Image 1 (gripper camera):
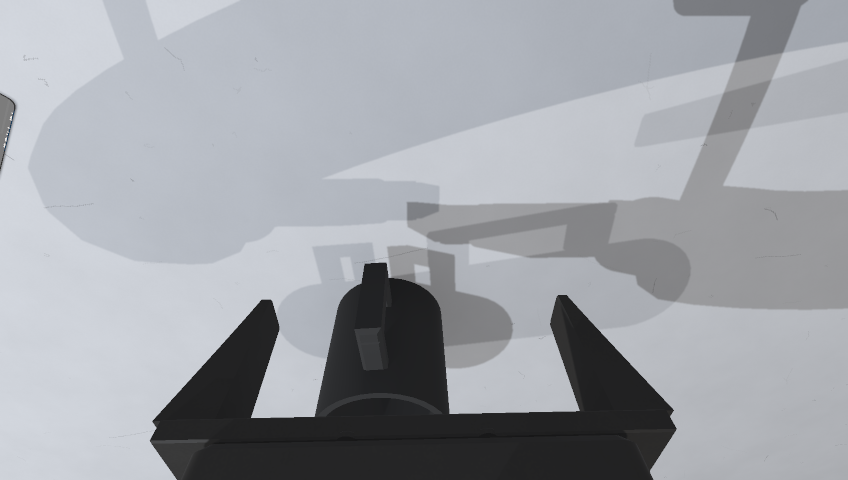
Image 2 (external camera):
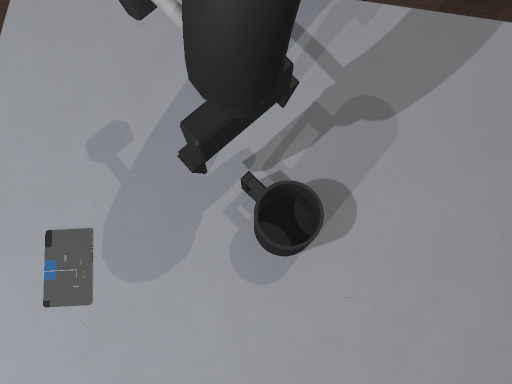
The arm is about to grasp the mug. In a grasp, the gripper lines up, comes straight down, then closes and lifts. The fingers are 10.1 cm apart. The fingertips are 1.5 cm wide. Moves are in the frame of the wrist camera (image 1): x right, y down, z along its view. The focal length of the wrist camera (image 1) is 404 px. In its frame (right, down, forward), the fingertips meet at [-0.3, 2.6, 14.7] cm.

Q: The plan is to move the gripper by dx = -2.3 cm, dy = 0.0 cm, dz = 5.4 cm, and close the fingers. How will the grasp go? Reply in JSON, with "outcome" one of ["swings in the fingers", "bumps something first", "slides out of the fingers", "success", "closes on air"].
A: {"outcome": "success"}

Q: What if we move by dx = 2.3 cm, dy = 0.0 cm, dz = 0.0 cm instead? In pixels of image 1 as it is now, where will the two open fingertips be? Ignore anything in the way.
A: [340, 313] and [616, 309]

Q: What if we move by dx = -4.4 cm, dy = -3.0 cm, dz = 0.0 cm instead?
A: [154, 229] and [434, 226]

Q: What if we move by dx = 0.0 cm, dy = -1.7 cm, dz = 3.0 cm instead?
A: [300, 261] and [531, 258]

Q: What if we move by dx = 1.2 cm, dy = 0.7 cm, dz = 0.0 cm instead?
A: [309, 334] and [586, 329]
